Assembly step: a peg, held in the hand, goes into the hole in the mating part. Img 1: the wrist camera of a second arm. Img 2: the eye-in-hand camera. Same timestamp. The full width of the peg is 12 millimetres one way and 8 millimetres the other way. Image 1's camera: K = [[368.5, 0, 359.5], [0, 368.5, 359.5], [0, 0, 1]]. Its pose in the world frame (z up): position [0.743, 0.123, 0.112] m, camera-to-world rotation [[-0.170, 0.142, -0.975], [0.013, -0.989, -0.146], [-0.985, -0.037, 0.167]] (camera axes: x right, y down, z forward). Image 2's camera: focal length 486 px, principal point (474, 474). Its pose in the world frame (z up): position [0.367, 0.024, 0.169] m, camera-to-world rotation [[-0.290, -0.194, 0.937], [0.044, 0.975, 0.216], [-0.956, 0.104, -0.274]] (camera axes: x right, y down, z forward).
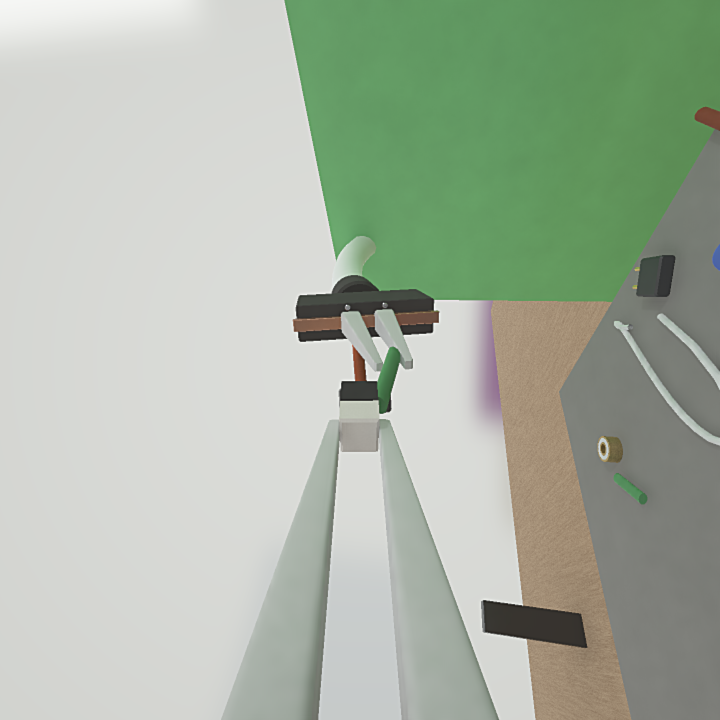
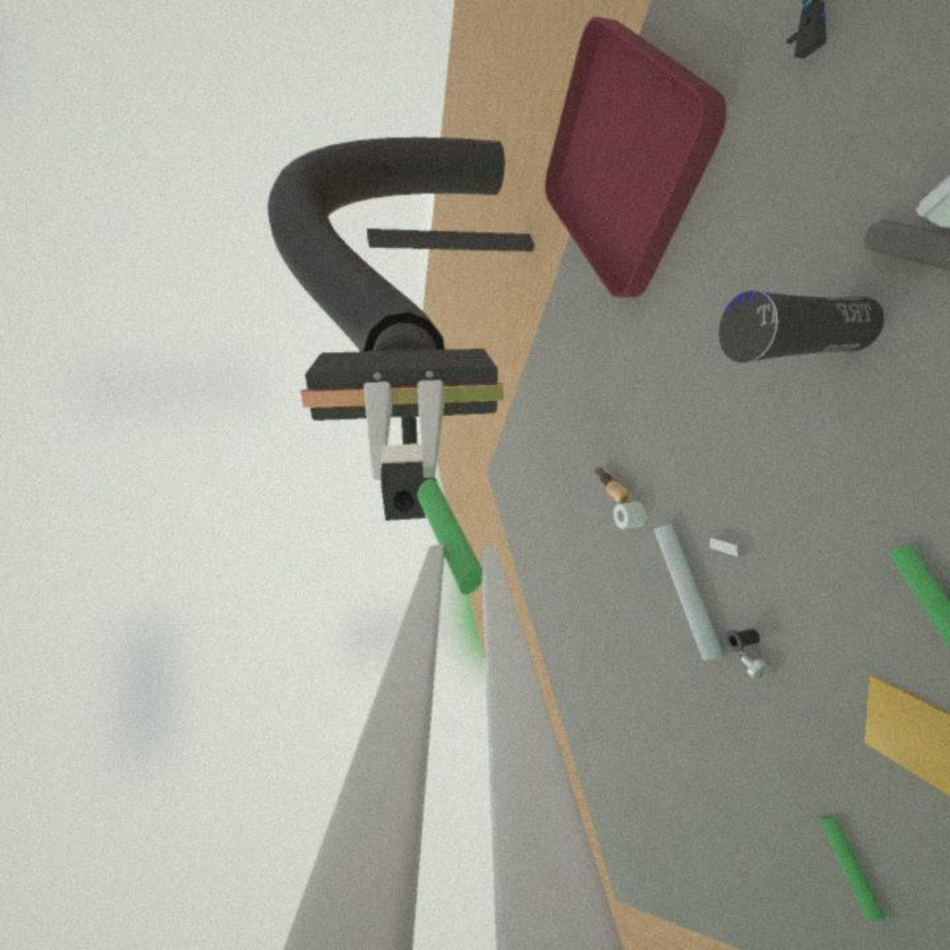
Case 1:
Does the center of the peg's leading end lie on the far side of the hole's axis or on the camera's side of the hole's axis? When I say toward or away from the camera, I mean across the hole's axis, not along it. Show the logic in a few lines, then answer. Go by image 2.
Tip at (427, 490), hole at (404, 502)
Gap along the axis ≈ 1.4 mm
Pushed straight in, it lands at (427, 488)
Its miss has a component of 13.0 px towards the camera
Scale that way ≈ 1.78 px/mm
Offset = 13.0 / 1.78 = 7.3 mm
Answer: camera's side

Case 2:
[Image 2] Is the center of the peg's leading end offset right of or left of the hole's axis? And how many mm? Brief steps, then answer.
Tip at (427, 490), hole at (404, 502)
Gap along the axis ≈ 1.4 mm
Pushed straight in, it lands at (427, 488)
Its miss has a component of 24.0 px right
Scale that way ≈ 2.43 px/mm
Offset = 24.0 / 2.43 = 9.9 mm
Answer: right, 9.9 mm

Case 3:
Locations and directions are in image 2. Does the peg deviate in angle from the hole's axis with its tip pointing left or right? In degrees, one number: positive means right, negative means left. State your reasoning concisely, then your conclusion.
Tip at (427, 490)
50 mm back along its center line: (470, 578)
If it were straight, that would be at (434, 591)
The difference has a component of 36.1 px right
At about 3.01 px/mm, that's 36.1 / 3.01 = 12.0 mm
Its tail end leans asin(12.0 / 50) = 14° that way, so its tip points left
Answer: -14

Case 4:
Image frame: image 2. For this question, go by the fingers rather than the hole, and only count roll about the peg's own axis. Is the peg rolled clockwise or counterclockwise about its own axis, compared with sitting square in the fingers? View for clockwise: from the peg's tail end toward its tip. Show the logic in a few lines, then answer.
Across its tip, its midline runs from (418, 489) to (436, 491)
Square in the fingers, that would run from (418, 492) to (436, 488)
So it's rolled about 21° clockwise
Answer: clockwise

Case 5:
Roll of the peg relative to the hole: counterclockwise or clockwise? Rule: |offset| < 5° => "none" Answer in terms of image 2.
clockwise

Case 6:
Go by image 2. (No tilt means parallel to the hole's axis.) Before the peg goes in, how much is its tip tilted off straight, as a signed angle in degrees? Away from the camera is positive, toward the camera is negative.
+4°

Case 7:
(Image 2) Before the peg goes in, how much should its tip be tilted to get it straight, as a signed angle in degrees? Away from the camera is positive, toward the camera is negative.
-4°
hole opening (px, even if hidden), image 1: (359, 396)
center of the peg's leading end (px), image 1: (378, 405)
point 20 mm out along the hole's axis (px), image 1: (359, 372)
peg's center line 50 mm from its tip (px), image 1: (394, 355)
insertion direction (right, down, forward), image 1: [0.00, 0.59, -0.80]
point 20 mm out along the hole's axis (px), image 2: (404, 537)
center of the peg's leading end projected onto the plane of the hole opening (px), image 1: (378, 407)
